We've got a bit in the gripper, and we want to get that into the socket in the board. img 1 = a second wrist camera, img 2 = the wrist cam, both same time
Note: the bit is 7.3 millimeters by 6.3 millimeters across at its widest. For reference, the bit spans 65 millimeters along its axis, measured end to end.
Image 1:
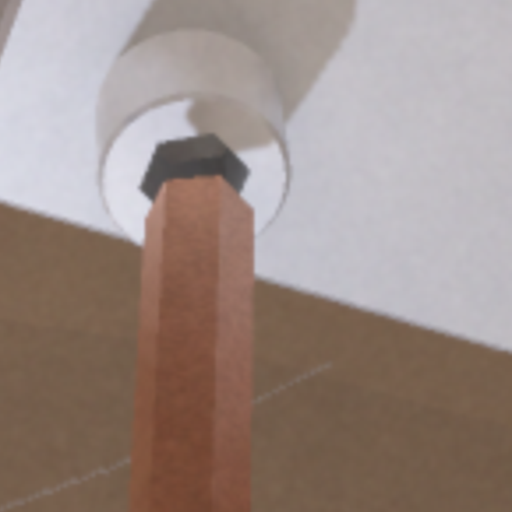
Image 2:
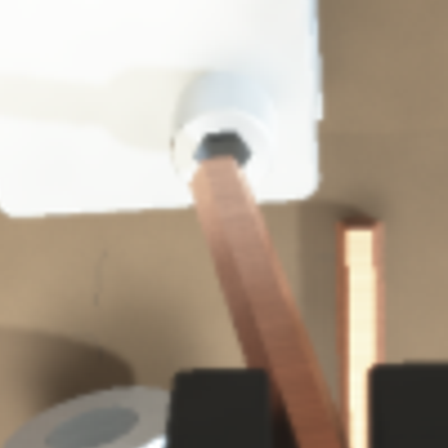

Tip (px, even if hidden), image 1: (199, 209)
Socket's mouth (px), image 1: (194, 179)
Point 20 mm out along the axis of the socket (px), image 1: (208, 339)
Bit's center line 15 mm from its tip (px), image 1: (193, 367)
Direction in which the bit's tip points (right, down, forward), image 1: [0.07, -0.68, 0.73]
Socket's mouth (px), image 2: (222, 154)
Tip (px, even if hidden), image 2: (216, 177)
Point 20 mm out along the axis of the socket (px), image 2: (219, 247)
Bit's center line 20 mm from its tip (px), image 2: (249, 270)
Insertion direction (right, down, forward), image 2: [0.01, -0.53, 0.85]
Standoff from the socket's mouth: 5.1 mm
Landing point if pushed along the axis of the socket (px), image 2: (217, 155)
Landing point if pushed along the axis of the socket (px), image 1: (196, 171)

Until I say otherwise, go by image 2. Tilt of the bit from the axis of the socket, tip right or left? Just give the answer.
Left

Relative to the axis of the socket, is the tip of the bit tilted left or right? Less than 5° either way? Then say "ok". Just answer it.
Left

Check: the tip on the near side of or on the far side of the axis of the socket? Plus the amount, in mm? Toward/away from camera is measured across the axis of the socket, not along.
0.2 mm to the far side

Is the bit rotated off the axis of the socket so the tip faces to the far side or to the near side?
Far side

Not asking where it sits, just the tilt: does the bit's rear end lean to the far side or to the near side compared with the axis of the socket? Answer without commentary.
Near side
